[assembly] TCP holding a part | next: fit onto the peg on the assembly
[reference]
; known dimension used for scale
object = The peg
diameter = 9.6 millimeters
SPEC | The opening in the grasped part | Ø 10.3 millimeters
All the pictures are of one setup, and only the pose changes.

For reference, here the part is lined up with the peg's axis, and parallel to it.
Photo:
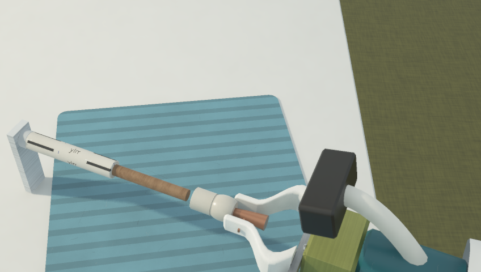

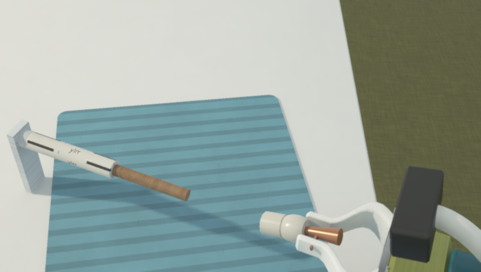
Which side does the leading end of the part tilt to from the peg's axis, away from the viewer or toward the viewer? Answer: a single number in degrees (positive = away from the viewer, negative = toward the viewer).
+17
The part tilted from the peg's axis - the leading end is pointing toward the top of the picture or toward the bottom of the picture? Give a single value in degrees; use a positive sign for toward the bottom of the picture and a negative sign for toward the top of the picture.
+8
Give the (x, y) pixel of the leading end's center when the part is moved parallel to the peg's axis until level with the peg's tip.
[187, 195]
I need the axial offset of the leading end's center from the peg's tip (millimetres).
64.0 mm

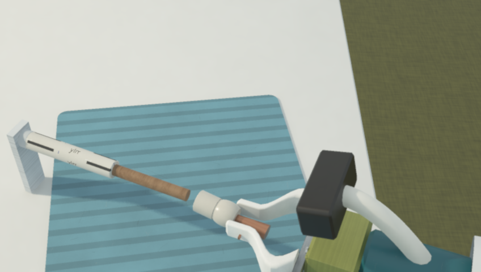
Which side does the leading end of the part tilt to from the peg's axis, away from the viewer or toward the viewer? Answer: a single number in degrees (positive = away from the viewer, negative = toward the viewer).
0
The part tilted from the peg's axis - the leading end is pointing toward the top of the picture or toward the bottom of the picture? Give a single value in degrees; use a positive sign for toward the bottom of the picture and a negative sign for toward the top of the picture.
-5
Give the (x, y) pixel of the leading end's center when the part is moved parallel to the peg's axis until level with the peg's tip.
[187, 196]
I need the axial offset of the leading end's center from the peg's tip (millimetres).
8.9 mm

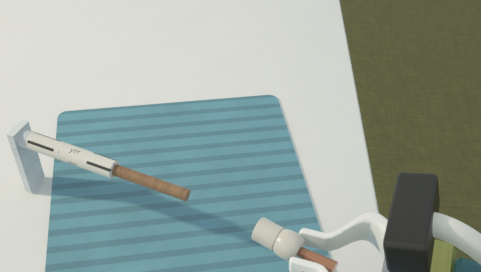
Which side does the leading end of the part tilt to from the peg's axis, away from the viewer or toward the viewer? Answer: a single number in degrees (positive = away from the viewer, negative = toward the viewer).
+5
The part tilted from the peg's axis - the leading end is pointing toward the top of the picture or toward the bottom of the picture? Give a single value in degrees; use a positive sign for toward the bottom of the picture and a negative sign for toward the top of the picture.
-9
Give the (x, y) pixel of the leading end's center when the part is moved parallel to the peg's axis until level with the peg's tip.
[174, 198]
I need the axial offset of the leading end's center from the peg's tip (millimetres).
65.1 mm

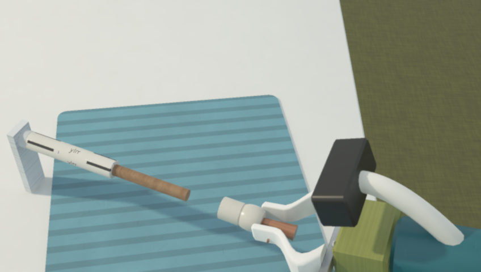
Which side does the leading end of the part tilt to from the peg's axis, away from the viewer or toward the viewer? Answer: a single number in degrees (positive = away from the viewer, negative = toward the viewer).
0
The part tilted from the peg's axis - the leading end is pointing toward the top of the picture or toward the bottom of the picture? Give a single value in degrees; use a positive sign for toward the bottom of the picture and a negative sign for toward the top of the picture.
0
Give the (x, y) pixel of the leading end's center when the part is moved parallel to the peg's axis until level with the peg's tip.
[187, 195]
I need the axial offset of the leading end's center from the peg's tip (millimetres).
28.8 mm

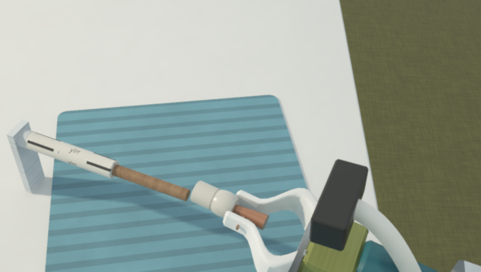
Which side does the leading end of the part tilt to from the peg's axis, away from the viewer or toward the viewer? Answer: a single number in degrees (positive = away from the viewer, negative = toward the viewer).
0
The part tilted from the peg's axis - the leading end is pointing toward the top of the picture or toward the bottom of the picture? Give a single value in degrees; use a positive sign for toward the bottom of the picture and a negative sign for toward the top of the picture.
-5
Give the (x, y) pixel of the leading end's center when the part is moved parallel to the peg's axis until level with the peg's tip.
[188, 188]
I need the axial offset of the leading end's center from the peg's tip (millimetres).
6.2 mm

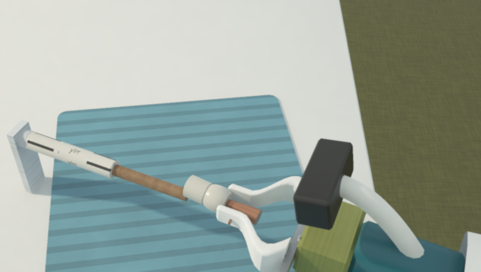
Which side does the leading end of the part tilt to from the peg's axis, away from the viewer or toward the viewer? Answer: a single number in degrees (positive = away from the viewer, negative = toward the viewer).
+1
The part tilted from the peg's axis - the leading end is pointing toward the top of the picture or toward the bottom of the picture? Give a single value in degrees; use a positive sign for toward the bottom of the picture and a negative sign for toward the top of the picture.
-5
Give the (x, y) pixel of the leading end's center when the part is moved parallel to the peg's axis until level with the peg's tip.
[187, 185]
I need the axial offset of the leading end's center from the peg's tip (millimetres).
1.3 mm

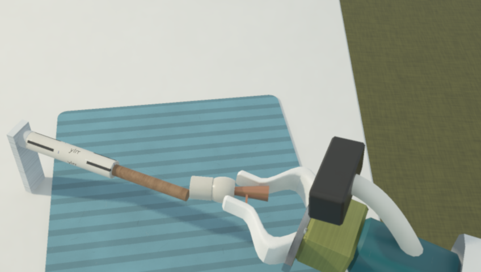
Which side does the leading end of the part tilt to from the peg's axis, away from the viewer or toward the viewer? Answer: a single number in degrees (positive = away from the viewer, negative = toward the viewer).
-11
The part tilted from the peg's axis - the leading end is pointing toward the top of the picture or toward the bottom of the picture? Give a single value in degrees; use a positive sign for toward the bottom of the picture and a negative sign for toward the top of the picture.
+14
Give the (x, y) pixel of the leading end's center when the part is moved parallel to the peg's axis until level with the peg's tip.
[187, 186]
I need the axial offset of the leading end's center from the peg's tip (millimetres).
2.7 mm
